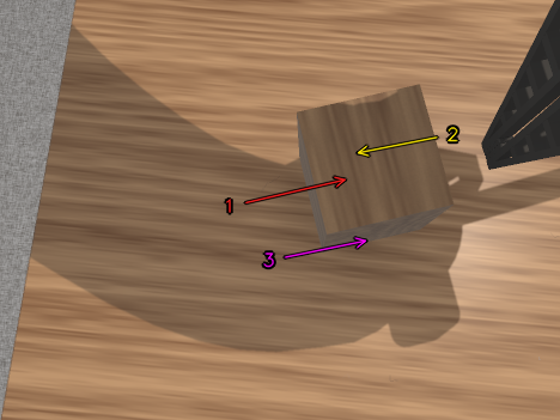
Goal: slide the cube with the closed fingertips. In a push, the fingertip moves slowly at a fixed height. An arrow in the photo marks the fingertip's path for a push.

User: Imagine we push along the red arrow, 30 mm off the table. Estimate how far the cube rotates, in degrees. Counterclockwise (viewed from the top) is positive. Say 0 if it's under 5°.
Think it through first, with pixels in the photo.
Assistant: The push goes from (245, 202) to (344, 179).
In the photo, it goes mostly right.
The center of mass is at (365, 177).
The push's line passes through the center of mass.
Pushing right, through the center of mass, slides it with almost no turn.
Answer: 0
